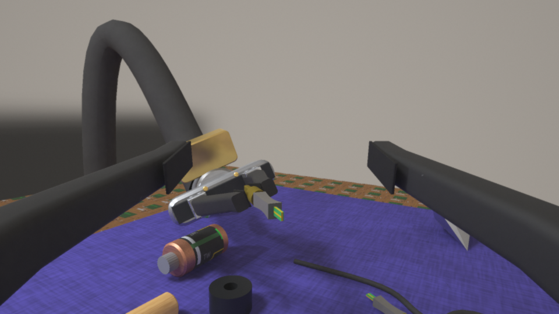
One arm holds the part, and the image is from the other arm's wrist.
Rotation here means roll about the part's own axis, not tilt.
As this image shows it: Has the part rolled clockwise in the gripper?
Yes
